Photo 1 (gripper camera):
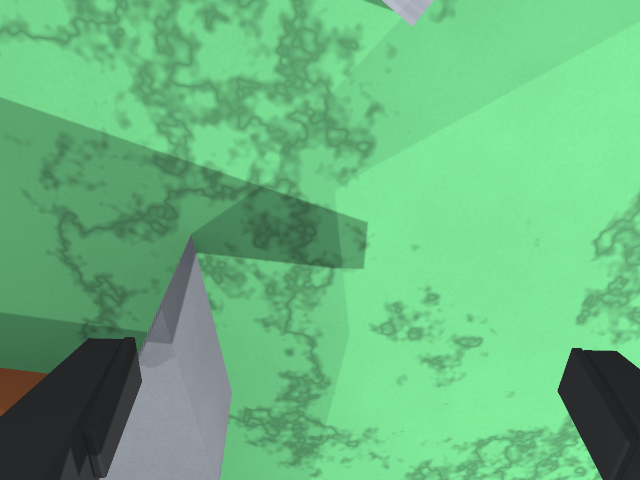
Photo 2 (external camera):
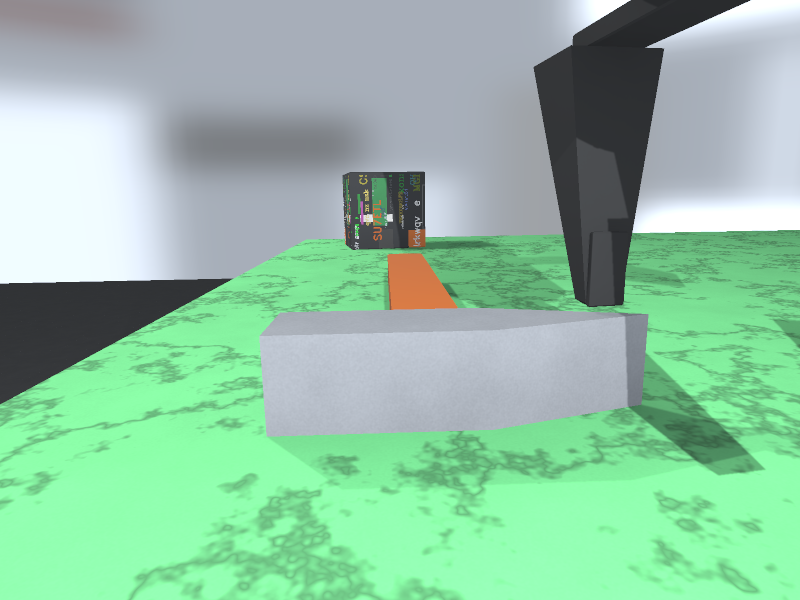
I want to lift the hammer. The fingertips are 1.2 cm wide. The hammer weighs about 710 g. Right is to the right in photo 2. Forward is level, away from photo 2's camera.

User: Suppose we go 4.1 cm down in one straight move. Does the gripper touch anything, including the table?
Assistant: Yes
